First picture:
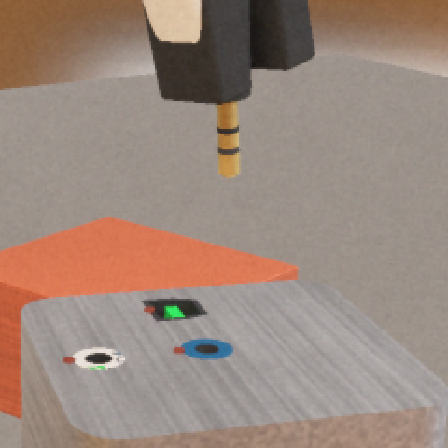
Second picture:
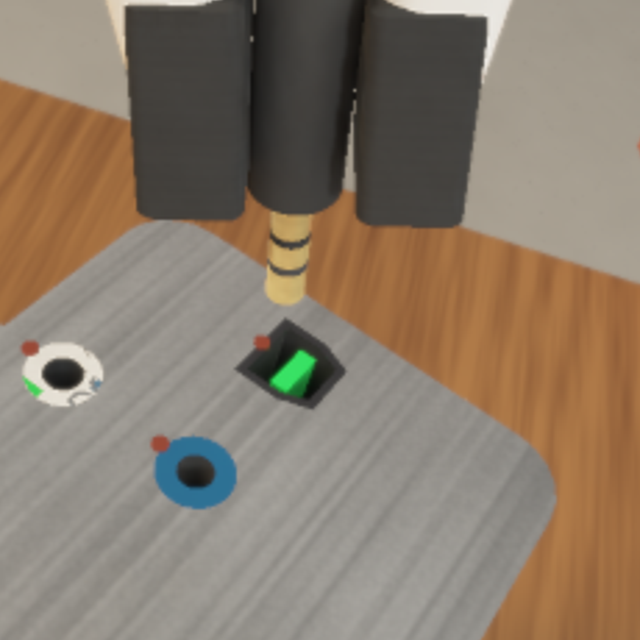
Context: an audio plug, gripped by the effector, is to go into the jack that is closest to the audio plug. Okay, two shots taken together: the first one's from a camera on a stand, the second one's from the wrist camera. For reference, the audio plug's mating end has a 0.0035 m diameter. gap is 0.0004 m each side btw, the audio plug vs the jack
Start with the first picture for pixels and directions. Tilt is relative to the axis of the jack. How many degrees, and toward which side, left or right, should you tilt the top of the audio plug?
4 degrees, right
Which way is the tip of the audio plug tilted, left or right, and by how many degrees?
Right, 4 degrees
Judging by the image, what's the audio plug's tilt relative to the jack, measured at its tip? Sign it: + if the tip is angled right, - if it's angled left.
4°
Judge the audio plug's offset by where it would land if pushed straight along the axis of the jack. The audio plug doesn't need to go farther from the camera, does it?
No, it doesn't.
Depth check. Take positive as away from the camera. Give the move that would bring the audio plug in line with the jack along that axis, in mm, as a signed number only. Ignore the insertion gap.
-2.0
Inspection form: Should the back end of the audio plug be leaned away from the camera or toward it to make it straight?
The back end should be leaned 8° away from the camera.
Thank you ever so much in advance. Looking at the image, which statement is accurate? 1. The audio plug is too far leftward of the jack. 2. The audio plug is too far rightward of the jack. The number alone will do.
2
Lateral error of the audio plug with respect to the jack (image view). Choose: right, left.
Right
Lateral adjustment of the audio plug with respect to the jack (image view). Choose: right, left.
Left
